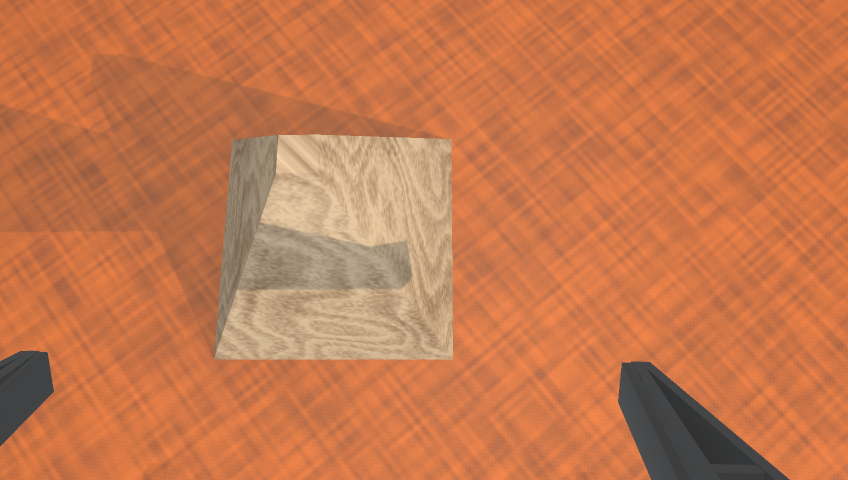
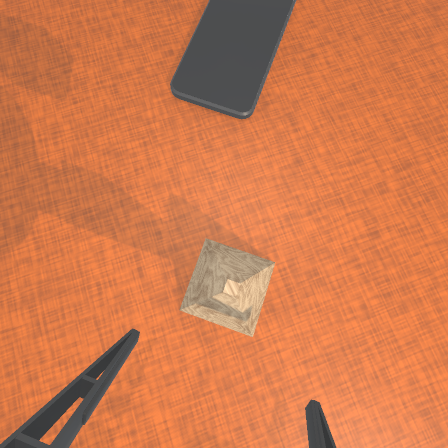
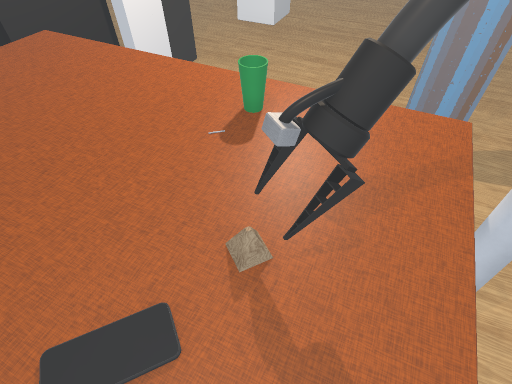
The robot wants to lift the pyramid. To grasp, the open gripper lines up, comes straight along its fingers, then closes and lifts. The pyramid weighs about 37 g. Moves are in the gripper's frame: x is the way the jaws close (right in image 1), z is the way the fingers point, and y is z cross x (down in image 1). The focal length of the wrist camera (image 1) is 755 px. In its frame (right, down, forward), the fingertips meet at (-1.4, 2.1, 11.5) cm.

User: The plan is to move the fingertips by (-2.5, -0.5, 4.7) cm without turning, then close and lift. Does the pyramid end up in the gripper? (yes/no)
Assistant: yes
